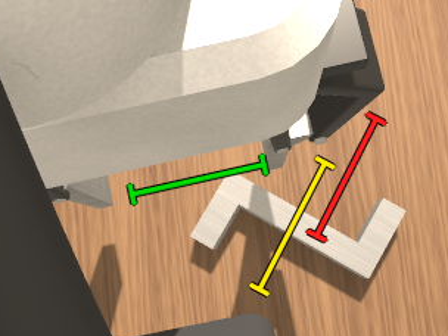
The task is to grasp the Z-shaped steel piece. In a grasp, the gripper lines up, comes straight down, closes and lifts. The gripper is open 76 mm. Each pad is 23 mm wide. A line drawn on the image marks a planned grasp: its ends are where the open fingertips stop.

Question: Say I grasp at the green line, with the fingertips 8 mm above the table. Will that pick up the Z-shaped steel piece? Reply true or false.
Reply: false
